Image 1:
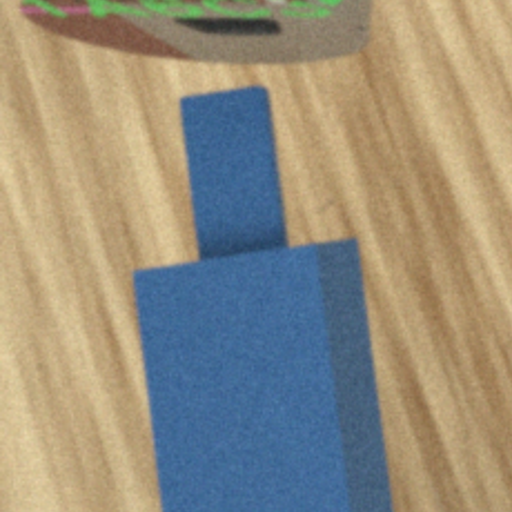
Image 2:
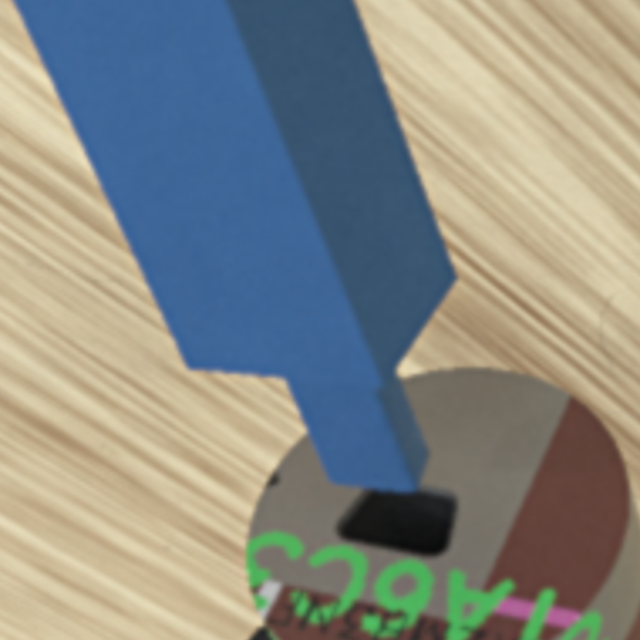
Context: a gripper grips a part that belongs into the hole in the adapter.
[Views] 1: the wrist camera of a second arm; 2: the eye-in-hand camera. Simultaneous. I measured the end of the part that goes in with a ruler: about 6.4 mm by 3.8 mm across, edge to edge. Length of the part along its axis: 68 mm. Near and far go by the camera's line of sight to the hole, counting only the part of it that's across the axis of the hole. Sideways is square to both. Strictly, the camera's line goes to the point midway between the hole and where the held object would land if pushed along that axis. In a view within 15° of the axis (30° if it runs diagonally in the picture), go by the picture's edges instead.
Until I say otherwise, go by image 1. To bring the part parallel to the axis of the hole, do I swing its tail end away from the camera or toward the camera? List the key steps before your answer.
If it were straight, the part would be seen about 78° from end-on
It's seen about 84° from end-on
Its tail end leans 84 - 78 = 6° away from the camera, so its tip points toward the camera
=> toward
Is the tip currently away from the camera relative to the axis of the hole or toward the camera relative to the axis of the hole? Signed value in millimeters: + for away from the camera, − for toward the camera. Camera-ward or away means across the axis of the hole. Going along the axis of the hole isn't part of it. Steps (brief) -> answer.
Image 1: tip at (228, 92), hole at (233, 26)
Image 2: tip at (385, 468), hole at (402, 516)
Let g be the gap along the axis, d the offset away from image 1's camera, and s the offset to the right in image 1
s ≈ 0.1 mm
In image 1 it looks 5.0 mm out along the axis: 0.97 g + 0.24 d = 5.0
In image 2 it looks 0.2 mm across the axis (right is positive): 0.9 d - 0.43 s = 0.2
Solving: g = 5.1 mm, d = 0.3 mm
=> 0.3
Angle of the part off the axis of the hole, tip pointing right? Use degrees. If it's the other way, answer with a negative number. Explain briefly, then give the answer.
Tip at (228, 92)
30 mm back along its center line: (279, 485)
If it were straight, that would be at (189, 498)
The difference has a component of 89.1 px right
At about 14.55 px/mm, that's 89.1 / 14.55 = 6.1 mm
Its tail end leans asin(6.1 / 30) = 12° that way, so its tip points left
=> -12
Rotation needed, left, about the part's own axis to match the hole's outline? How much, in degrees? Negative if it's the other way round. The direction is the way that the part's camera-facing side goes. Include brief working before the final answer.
Across its tip, its midline runs from (187, 98) to (270, 85)
Matched to the hole, that would run from (187, 98) to (270, 85)
So it's rolled about 0°
=> 0
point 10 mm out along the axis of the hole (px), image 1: (220, 154)
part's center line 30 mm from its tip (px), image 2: (225, 89)
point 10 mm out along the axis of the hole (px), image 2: (364, 428)
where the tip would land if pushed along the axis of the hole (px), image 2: (403, 512)
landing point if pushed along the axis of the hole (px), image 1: (235, 27)
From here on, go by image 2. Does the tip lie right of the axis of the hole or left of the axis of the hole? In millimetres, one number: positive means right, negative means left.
0.2
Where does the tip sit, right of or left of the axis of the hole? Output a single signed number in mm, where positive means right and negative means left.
0.2
